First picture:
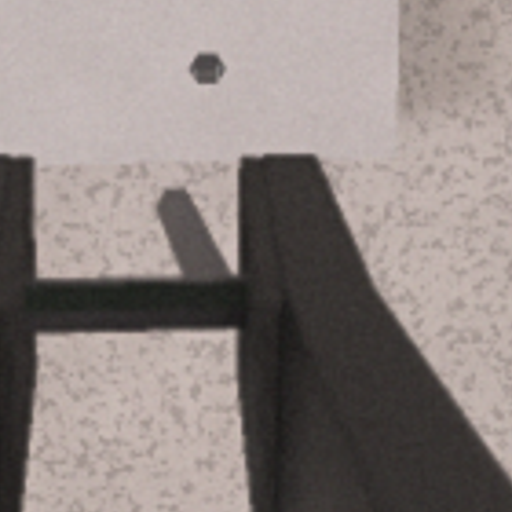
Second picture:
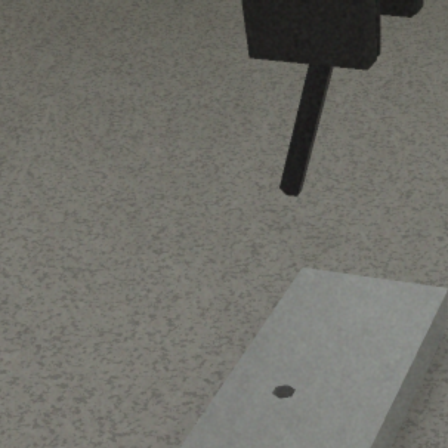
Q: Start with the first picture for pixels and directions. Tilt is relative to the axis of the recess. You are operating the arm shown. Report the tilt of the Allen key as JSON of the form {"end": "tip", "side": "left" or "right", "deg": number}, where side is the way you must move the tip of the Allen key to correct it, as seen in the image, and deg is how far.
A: {"end": "tip", "side": "right", "deg": 5}
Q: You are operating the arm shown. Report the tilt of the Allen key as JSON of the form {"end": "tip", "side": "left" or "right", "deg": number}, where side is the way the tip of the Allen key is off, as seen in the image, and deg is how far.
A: {"end": "tip", "side": "left", "deg": 5}
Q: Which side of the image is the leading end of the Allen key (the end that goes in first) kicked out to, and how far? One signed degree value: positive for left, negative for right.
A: 5°
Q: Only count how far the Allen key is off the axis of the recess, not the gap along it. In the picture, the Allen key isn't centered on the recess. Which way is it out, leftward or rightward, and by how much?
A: Leftward, 5 mm
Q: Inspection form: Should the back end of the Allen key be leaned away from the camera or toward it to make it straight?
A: The back end should be leaned 18° away from the camera.
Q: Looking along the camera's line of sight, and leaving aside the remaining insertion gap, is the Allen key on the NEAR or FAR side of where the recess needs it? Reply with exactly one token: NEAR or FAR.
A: NEAR
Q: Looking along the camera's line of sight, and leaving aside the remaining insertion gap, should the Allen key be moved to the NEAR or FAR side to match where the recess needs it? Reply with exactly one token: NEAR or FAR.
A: FAR
